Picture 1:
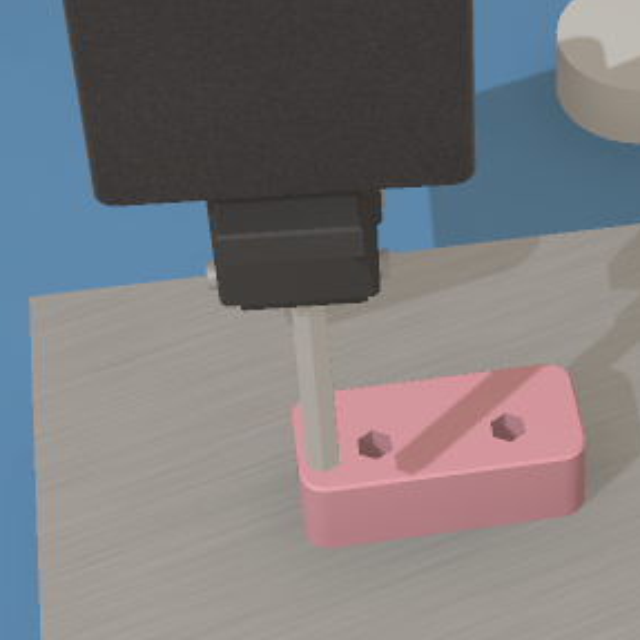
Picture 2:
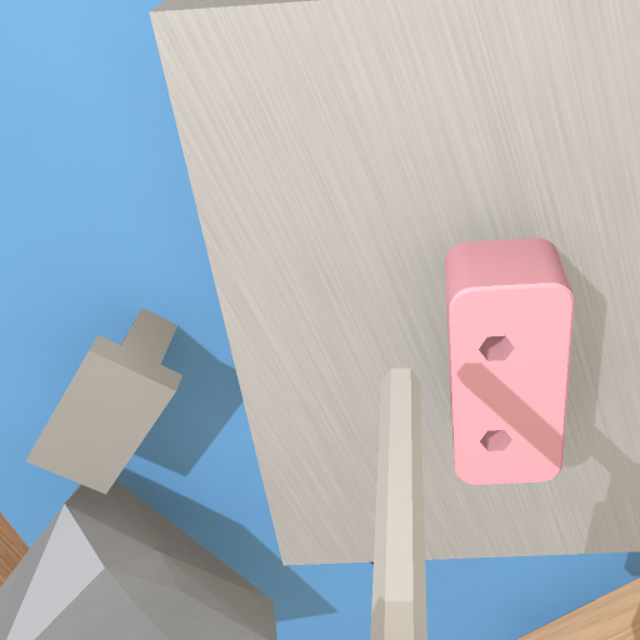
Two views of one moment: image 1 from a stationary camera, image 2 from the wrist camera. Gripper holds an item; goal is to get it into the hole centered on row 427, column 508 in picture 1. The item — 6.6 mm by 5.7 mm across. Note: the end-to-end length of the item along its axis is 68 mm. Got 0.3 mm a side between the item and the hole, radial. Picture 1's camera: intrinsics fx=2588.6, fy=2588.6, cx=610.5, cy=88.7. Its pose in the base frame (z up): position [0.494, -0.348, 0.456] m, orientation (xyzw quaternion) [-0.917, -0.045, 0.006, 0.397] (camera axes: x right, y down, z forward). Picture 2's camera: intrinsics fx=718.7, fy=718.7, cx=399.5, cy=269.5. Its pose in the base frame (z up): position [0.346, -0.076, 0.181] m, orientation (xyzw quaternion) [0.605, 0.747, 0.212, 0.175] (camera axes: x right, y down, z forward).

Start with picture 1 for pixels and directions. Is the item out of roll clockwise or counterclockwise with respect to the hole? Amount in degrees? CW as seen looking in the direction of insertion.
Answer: Clockwise, 4°
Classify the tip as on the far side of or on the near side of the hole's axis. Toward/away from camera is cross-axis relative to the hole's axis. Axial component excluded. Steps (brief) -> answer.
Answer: Picture 1: tip at (323, 459), hole at (508, 427)
Picture 2: tip at (400, 379), hole at (496, 440)
Let g be the gap along the axis, d the offset away from picture 1's camera, and s the offset to the right in picture 1
s ≈ -34.5 mm
In picture 1 it looks -5.4 mm out along the axis: 0.63 g + 0.77 d + 0.04 s = -5.4
In picture 2 it looks -14.5 mm across the axis (right is positive): 0.98 d - 0.21 s = -14.5
Solving: g = 20.7 mm, d = -22.2 mm
Final answer: Near side
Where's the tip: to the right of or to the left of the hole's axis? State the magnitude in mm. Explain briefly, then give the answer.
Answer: Tip at (323, 459), hole at (508, 427)
Gap along the axis ≈ 20.7 mm
Pushed straight in, it lands at (329, 530)
Its miss has a component of 182.9 px left
Scale that way ≈ 5.3 px/mm
Offset = 182.9 / 5.3 = 34.5 mm
Final answer: Left, 34.5 mm
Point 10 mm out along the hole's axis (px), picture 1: (507, 393)
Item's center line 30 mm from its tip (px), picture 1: (312, 350)
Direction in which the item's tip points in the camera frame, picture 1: [-0.02, 0.73, 0.69]
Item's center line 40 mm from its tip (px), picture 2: (399, 590)
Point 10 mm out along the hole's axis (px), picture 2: (501, 475)
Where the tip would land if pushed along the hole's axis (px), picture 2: (401, 310)
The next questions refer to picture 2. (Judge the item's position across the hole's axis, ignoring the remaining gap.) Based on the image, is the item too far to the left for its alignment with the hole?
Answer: Yes
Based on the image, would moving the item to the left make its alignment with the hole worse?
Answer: Yes
